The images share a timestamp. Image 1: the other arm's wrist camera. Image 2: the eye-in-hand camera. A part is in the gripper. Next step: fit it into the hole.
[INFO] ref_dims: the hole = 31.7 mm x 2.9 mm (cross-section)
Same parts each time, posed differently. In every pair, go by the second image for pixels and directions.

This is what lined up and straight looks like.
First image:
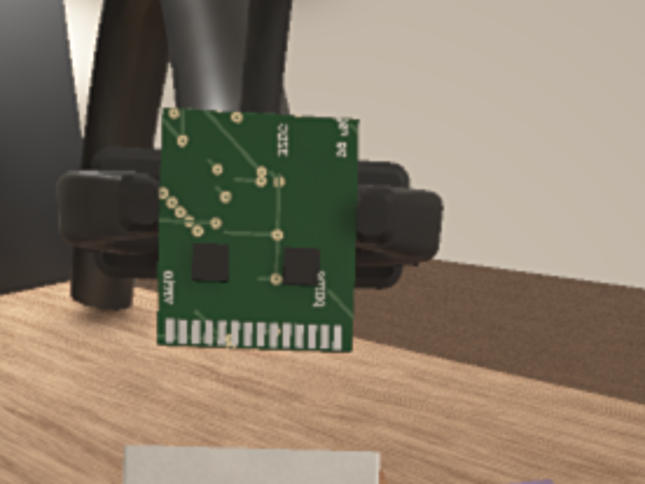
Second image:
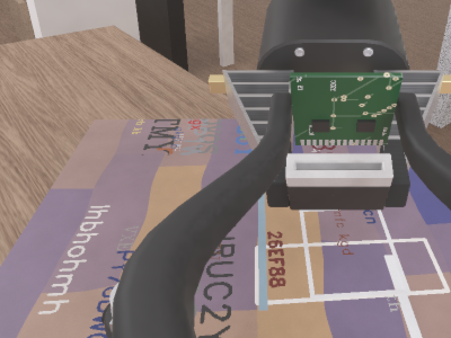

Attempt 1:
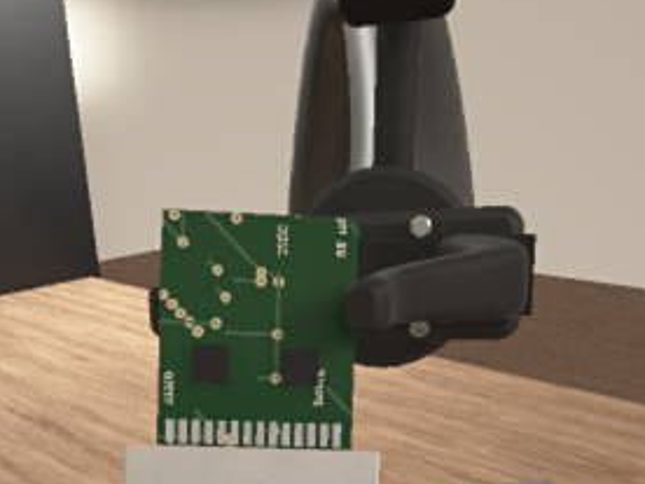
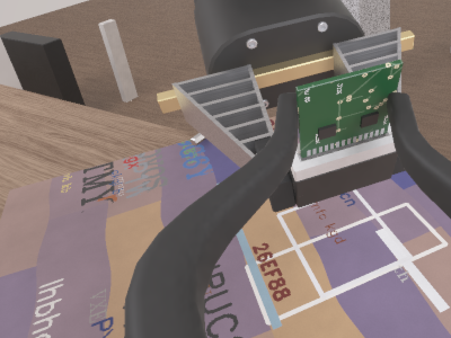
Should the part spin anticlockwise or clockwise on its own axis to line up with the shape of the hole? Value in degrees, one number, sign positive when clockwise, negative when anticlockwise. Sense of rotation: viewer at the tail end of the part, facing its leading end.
0.0

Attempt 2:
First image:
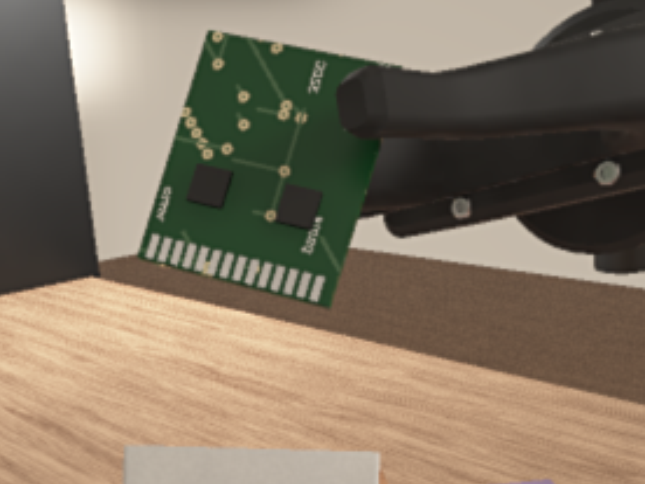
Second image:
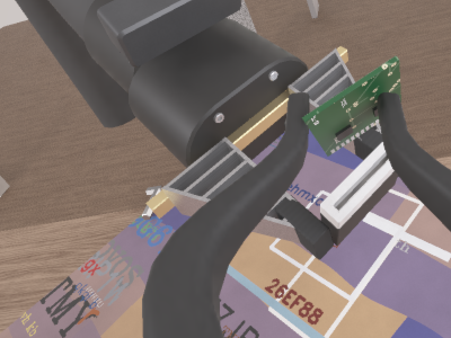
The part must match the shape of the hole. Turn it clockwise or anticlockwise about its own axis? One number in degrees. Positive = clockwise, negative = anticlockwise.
-15.0

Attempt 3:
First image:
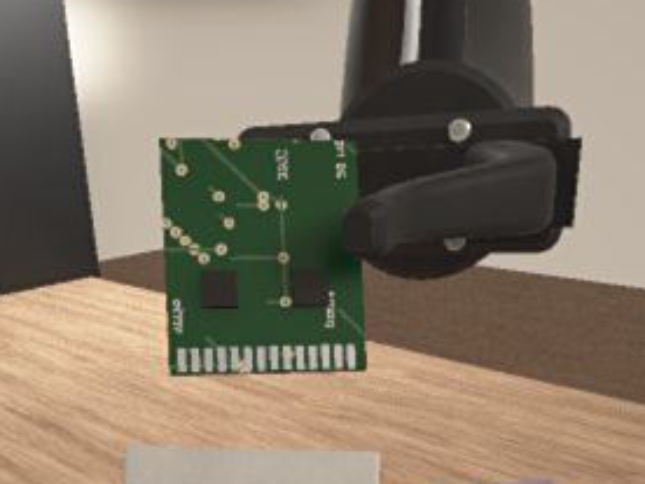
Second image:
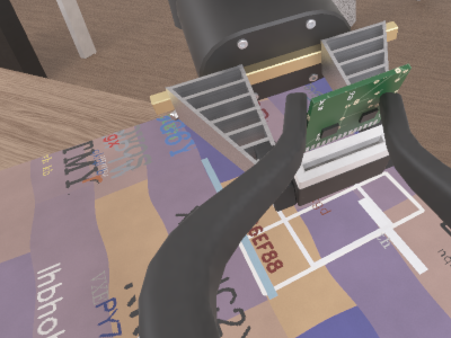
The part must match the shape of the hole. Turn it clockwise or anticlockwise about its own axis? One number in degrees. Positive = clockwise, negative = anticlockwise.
+3.1

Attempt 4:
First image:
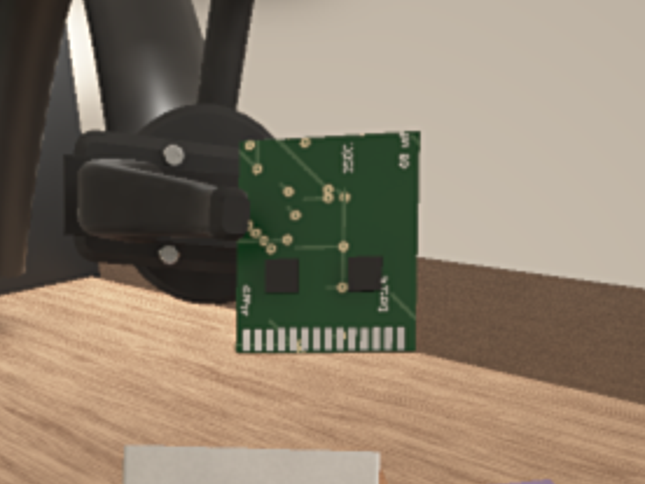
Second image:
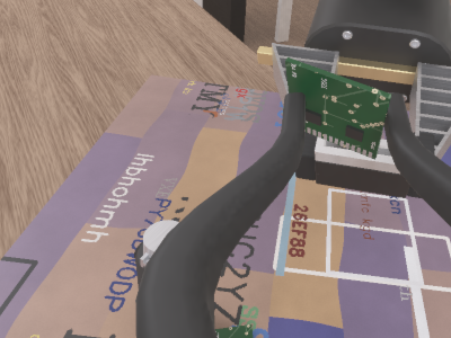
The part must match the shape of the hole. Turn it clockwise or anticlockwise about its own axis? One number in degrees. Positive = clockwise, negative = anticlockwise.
-14.3

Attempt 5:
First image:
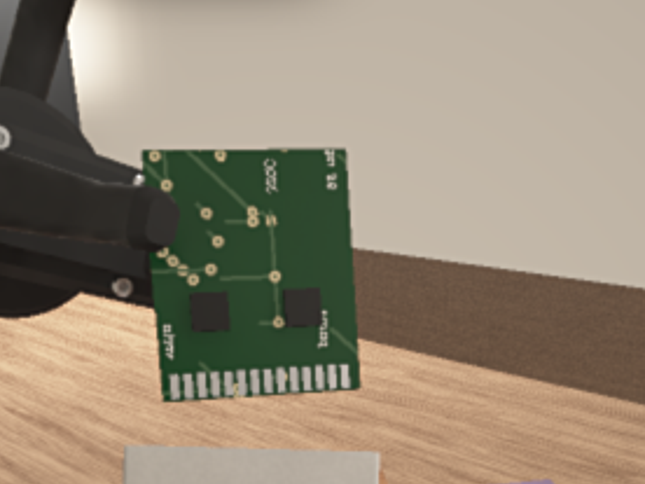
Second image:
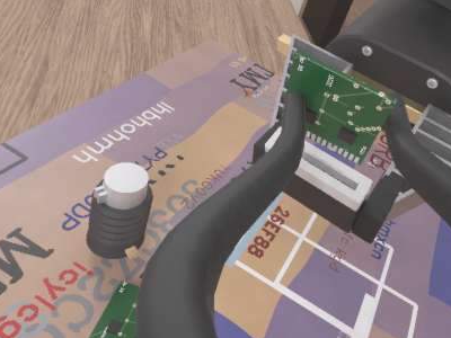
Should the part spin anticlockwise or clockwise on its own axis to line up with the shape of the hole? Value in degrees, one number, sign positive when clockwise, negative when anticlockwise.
+6.3
